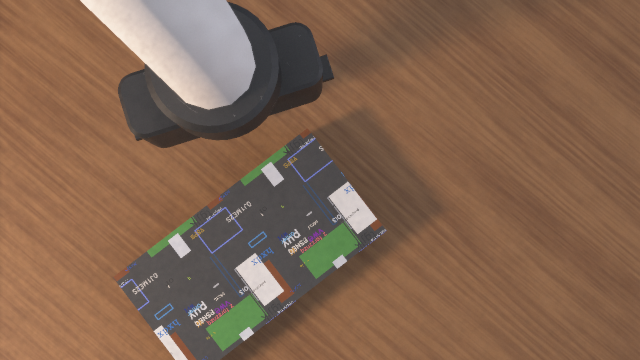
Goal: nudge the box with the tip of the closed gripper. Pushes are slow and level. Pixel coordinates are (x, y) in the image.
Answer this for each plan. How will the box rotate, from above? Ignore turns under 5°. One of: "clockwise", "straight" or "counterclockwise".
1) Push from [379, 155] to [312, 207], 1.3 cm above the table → straight
